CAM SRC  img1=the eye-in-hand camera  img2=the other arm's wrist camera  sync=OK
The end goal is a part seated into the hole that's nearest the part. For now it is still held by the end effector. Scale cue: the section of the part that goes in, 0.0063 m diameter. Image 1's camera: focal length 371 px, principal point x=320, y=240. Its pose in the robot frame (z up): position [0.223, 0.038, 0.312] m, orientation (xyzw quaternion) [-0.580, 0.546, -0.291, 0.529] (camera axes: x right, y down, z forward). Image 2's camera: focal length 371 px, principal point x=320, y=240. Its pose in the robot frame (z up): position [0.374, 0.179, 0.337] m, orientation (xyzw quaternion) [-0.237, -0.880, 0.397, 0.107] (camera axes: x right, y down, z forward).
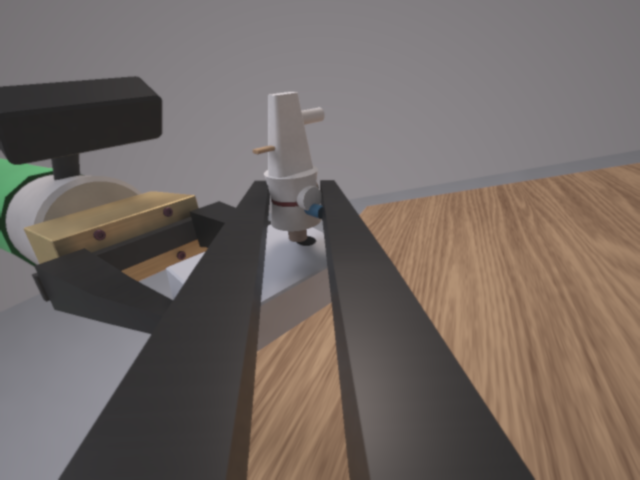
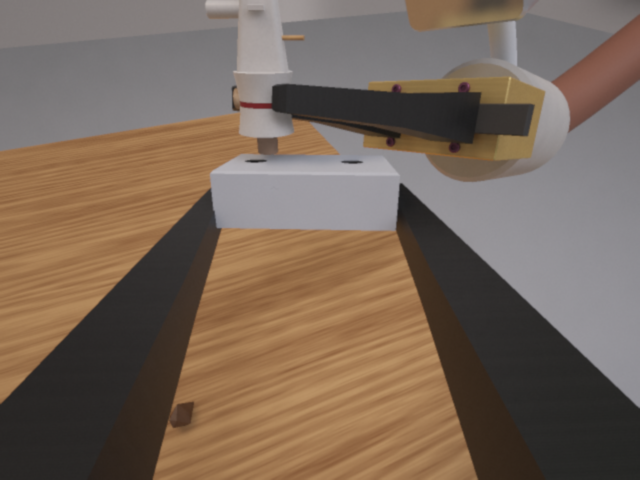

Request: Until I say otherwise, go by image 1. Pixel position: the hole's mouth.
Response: x=306, y=240

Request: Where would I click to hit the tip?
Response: x=298, y=238

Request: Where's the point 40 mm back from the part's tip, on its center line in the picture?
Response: x=284, y=112

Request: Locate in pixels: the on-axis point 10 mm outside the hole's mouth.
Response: x=306, y=214

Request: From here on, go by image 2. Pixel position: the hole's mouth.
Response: x=256, y=161

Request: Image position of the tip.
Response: x=268, y=152

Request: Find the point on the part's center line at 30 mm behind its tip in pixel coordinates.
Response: x=261, y=42

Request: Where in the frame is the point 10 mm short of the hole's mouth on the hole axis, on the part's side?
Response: x=254, y=127

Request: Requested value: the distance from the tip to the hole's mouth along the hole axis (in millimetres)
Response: 2.6 mm

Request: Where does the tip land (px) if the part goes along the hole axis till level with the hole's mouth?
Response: x=268, y=161

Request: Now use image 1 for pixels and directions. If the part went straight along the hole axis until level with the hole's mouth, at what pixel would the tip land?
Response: x=298, y=245

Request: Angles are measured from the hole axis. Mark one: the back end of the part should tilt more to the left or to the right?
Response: right

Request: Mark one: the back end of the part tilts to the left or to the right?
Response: left

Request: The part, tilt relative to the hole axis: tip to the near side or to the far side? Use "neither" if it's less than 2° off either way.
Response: Near side

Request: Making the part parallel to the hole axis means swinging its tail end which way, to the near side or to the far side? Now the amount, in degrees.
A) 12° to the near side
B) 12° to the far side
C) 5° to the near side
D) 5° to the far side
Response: C

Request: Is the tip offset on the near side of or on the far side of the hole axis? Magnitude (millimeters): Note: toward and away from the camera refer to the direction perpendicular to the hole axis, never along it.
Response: Near side, 2.8 mm

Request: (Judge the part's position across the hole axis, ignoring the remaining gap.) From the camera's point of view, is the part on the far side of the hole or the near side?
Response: The near side

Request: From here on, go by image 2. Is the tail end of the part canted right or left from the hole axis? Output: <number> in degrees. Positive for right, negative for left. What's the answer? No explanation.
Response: -1

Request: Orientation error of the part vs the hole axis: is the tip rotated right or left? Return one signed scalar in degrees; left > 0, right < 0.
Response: -1
